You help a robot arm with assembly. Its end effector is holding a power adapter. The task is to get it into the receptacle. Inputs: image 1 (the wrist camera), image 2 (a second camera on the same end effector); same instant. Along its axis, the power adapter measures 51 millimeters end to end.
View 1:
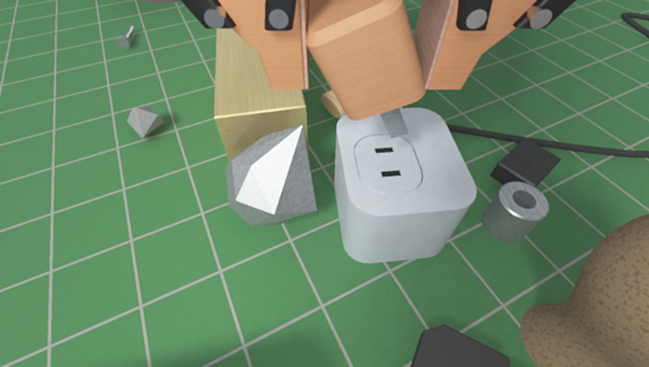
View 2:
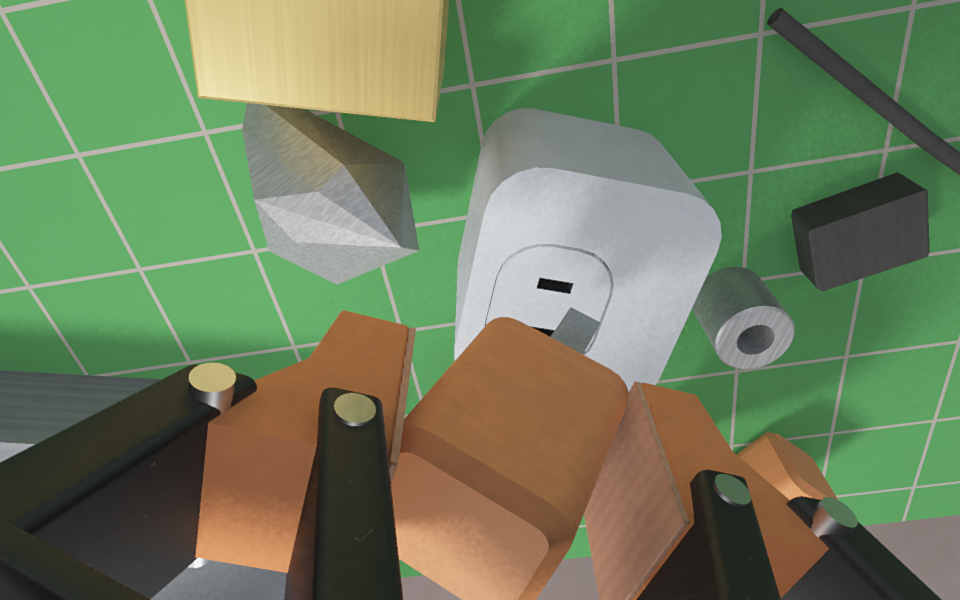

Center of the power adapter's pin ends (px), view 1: (397, 122)
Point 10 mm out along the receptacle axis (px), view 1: (391, 144)
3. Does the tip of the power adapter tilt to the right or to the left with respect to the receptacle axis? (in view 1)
Right
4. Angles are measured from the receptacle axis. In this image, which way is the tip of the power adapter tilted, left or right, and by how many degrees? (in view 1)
Right, 23 degrees
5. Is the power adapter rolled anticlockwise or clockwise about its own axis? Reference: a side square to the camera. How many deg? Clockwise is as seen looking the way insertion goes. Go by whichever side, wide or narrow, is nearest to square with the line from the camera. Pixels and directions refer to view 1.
8° clockwise
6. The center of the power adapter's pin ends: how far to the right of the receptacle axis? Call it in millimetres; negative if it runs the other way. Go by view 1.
0.2
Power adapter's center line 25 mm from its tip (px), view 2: (526, 417)
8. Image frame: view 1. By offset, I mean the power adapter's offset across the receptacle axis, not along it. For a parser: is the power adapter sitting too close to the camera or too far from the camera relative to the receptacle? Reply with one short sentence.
It is too far from the camera.
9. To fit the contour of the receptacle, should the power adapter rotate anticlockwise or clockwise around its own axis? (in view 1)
Anticlockwise
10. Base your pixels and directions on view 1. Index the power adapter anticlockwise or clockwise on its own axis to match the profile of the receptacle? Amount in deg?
6° anticlockwise
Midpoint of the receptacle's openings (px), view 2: (547, 310)
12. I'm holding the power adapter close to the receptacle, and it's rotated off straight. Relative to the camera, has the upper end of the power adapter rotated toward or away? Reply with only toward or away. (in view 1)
toward
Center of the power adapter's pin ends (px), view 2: (572, 341)
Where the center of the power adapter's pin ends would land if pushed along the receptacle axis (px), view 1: (389, 153)
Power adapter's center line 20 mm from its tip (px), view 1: (381, 83)
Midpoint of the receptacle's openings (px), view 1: (387, 161)
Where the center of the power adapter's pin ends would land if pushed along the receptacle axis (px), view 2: (561, 294)
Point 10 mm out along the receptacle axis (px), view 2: (552, 336)
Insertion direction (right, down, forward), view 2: [-0.01, -0.54, 0.84]
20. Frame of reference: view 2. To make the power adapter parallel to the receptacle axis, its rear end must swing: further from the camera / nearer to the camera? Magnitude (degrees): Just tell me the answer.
10° further
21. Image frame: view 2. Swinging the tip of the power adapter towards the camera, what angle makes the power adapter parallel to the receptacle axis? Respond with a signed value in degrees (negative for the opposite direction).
10
